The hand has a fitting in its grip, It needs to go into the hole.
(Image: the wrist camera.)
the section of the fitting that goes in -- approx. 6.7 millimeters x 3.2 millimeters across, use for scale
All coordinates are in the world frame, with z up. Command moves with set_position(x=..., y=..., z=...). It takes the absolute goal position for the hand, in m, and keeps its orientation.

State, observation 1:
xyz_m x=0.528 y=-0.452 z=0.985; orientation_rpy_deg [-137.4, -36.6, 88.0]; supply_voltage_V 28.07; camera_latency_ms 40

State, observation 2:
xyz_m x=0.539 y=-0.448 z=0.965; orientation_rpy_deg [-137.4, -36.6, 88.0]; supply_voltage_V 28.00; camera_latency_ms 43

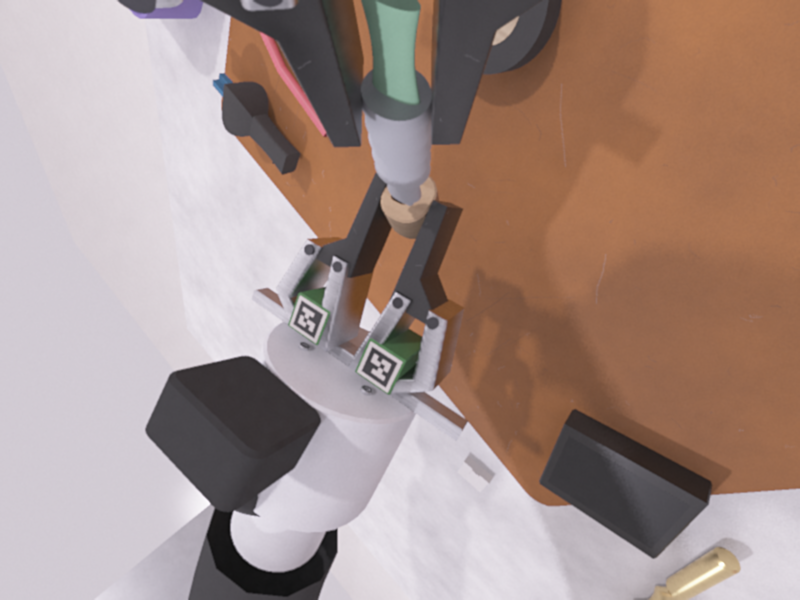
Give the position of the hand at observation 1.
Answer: x=0.528 y=-0.452 z=0.985
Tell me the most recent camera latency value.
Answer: 43 ms
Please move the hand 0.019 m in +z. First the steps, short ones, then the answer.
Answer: Now at x=0.539 y=-0.448 z=0.965
Move by x=0.000 y=0.000 z=0.019
x: 0.539 + 0.000 = 0.539
y: -0.448 + 0.000 = -0.448
z: 0.965 + 0.019 = 0.984
Final answer: set_position(x=0.539, y=-0.448, z=0.984)
